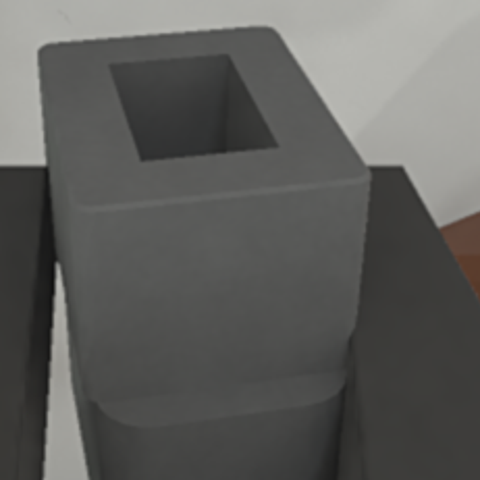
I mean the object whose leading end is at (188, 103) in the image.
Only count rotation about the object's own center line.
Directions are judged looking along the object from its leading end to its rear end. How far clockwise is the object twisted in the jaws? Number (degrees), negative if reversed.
-12

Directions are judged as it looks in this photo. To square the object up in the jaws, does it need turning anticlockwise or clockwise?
clockwise

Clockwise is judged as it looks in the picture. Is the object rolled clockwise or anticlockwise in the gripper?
anticlockwise

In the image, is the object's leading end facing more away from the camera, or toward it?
toward

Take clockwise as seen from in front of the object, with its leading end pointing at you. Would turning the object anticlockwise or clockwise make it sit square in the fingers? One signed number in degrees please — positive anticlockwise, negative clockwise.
-12
